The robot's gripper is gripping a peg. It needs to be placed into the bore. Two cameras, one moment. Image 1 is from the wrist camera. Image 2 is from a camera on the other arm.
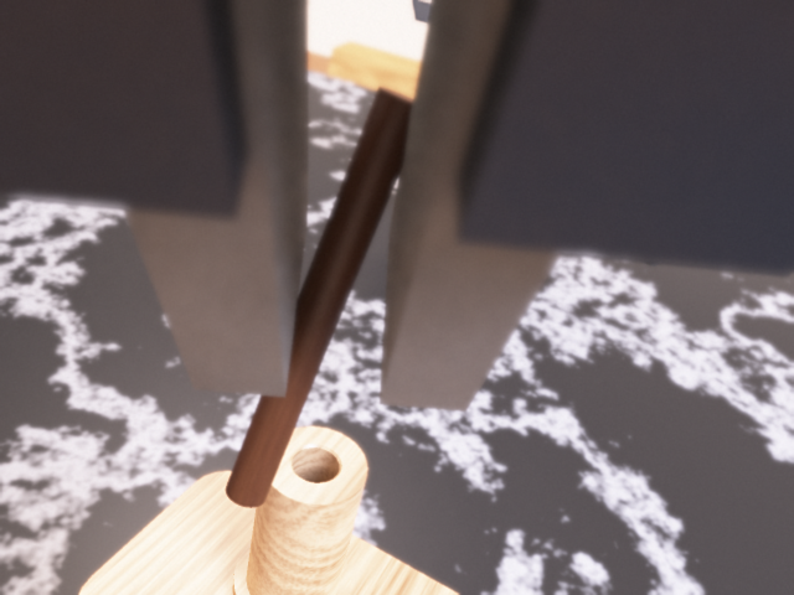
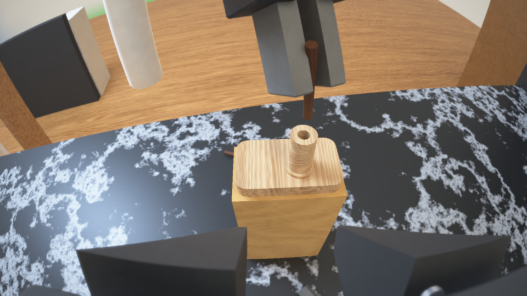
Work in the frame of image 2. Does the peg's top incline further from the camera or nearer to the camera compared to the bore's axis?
Nearer

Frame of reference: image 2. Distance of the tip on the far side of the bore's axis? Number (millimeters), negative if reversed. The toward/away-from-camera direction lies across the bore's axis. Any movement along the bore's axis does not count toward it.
13

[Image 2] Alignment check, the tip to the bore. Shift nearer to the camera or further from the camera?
Nearer

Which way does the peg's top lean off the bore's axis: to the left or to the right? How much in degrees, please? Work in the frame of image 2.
2° left
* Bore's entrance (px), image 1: (316, 463)
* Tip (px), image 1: (245, 492)
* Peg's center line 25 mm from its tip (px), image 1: (309, 332)
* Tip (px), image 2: (307, 116)
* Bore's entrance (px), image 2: (304, 134)
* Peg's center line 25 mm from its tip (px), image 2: (309, 88)
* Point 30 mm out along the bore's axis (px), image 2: (309, 91)
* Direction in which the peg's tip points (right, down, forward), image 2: [0.12, 0.44, 0.89]
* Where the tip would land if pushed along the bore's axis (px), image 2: (307, 119)
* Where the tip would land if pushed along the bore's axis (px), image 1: (244, 505)

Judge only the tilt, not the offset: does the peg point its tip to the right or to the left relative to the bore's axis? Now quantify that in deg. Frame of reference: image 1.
11° left

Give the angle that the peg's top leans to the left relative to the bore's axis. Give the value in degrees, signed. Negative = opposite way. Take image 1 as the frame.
-11
